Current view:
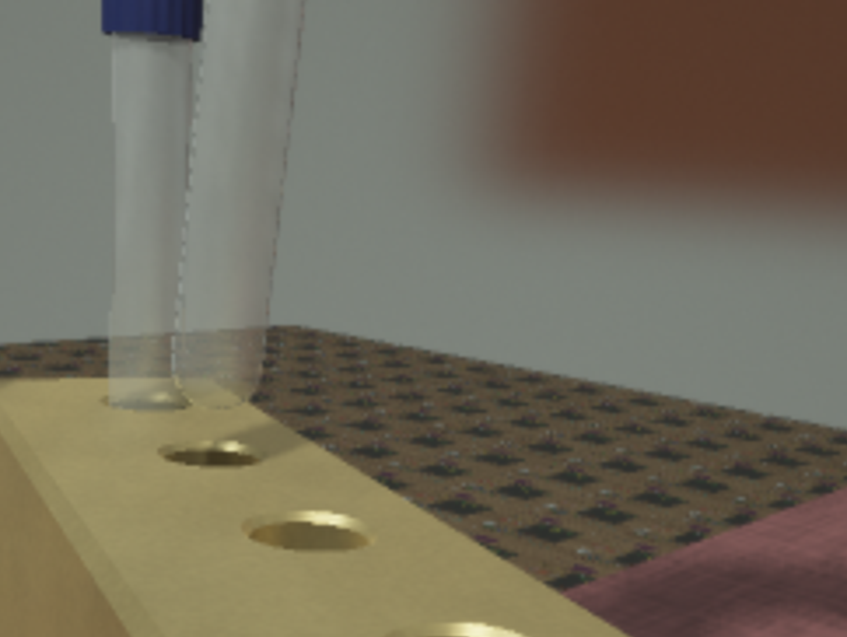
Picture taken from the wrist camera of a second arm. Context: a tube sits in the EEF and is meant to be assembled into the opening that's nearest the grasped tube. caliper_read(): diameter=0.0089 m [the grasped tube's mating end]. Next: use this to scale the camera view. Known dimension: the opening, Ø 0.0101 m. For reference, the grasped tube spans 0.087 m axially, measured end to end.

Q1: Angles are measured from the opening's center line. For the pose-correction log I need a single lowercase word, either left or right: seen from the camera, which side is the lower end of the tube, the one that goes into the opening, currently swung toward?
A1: left
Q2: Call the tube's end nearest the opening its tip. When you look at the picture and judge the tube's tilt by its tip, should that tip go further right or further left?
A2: The tip should go further right.
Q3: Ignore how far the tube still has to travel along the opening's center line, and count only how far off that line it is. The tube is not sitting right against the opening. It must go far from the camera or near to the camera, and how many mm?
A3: Far from the camera, by 4 mm.
